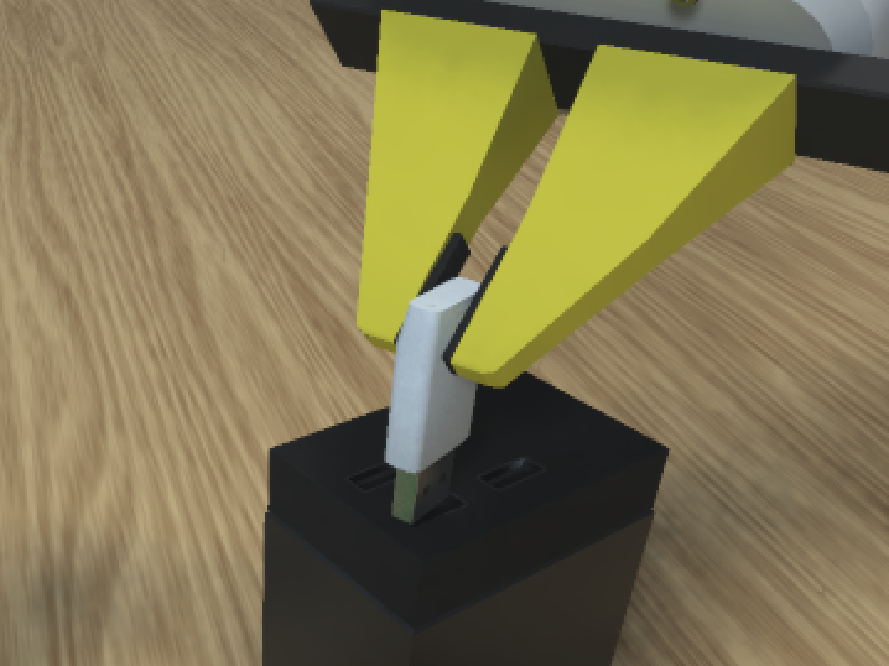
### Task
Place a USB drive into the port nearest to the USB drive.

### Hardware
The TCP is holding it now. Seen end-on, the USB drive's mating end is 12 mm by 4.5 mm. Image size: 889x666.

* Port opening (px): [430, 508]
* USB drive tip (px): [420, 506]
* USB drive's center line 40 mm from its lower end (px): [447, 294]
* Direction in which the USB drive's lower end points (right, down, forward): [-0.05, 0.81, 0.59]
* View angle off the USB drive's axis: 56 degrees
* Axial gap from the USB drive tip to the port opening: 1.6 mm
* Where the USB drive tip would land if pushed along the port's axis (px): [419, 513]
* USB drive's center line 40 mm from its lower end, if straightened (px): [446, 295]
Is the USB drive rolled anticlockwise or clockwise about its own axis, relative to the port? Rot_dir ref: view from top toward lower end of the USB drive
Anticlockwise
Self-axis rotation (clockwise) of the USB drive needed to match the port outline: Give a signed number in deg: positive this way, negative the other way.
15
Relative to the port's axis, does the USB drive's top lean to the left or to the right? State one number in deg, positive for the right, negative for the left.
0
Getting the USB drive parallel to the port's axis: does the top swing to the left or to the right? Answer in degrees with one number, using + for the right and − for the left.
0
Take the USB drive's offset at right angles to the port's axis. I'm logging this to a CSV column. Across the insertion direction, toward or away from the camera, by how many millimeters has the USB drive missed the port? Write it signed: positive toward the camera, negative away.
2.1
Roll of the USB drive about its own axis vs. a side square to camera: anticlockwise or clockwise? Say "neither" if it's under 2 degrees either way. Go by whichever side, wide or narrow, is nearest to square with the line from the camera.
Clockwise
